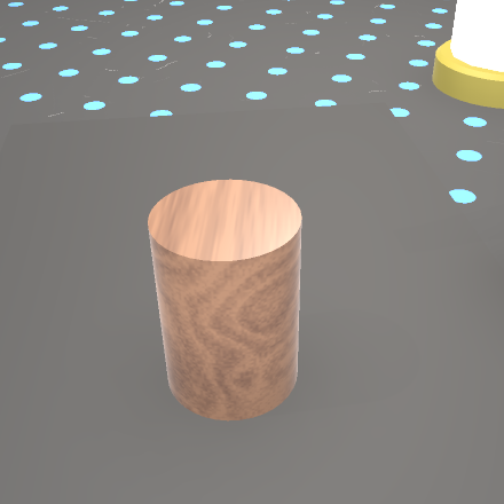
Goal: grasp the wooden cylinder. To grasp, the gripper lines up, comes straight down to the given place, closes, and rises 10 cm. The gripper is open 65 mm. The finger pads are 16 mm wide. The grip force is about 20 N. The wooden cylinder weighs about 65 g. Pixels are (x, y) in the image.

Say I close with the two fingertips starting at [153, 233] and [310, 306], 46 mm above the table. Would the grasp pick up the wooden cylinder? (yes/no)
yes
